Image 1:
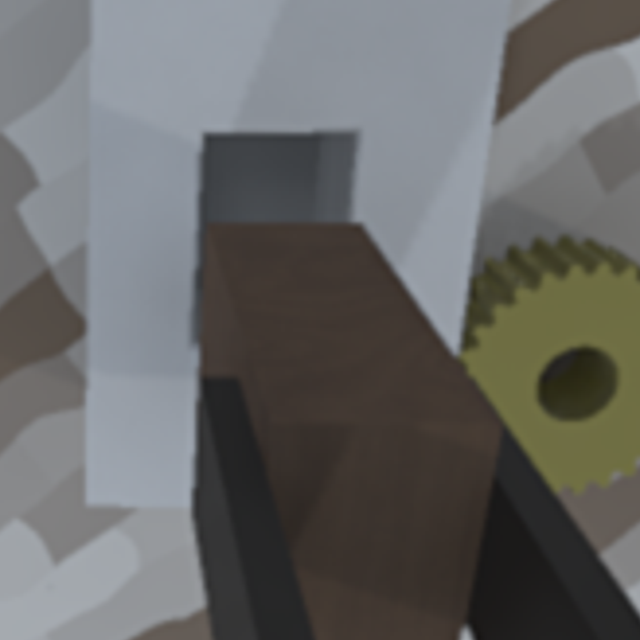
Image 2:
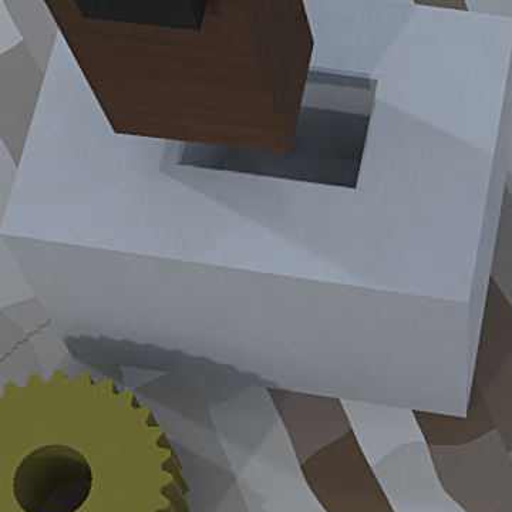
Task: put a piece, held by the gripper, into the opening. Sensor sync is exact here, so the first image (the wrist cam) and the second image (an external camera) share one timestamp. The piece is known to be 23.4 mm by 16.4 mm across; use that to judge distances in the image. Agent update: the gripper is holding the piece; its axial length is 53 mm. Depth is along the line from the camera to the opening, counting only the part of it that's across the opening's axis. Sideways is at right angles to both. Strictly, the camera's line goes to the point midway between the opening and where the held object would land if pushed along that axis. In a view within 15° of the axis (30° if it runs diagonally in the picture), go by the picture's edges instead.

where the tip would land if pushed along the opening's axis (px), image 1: (268, 311)
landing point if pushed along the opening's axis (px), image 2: (221, 112)
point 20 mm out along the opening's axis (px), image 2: (263, 38)
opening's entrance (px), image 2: (279, 119)
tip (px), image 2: (215, 87)
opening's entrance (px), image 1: (272, 242)
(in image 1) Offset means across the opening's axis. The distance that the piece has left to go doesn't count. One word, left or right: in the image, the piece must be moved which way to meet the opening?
right
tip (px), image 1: (274, 327)
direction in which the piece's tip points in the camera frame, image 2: [0.06, 0.36, 0.93]
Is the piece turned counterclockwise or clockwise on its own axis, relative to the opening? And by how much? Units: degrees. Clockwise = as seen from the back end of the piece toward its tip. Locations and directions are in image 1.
0°
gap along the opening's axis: 0.64 cm
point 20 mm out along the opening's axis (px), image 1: (294, 288)
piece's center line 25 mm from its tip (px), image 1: (309, 416)
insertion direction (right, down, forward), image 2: [0.00, 0.37, 0.93]
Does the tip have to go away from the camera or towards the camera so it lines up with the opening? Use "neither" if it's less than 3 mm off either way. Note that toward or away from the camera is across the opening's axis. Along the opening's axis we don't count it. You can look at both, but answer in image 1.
towards
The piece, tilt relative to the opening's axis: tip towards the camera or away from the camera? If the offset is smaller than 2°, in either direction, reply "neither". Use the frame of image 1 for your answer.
towards
